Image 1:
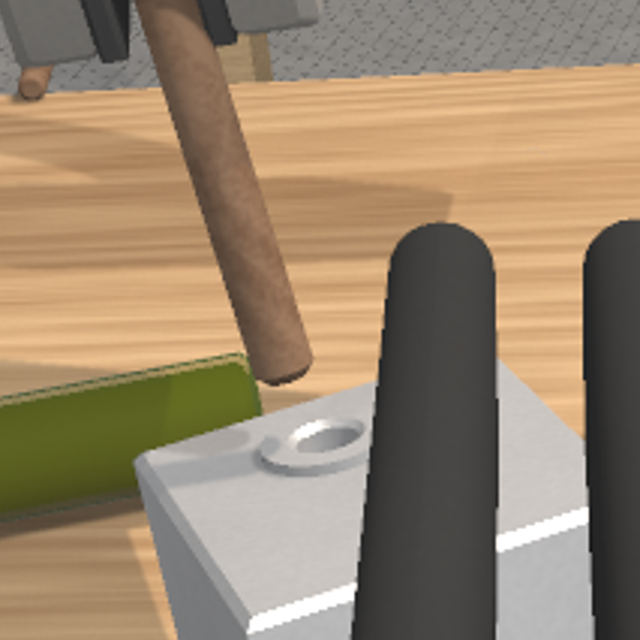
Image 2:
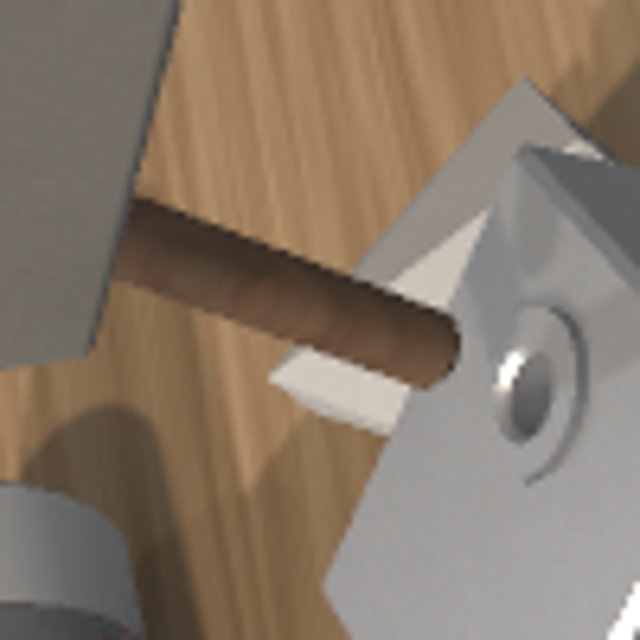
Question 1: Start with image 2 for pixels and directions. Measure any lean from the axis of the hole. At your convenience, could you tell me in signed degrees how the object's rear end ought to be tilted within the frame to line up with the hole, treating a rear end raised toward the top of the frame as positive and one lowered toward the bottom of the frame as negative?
-9.2°
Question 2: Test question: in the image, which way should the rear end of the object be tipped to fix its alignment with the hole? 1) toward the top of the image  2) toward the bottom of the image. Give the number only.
2
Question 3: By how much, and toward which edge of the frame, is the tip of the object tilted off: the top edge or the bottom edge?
9.2° toward the bottom edge
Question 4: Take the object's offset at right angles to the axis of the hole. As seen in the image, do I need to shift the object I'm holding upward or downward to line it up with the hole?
downward
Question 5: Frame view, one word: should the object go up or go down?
down
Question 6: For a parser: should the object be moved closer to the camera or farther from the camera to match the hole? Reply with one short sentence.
It should be moved closer to the camera.
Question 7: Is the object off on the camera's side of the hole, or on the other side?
the other side
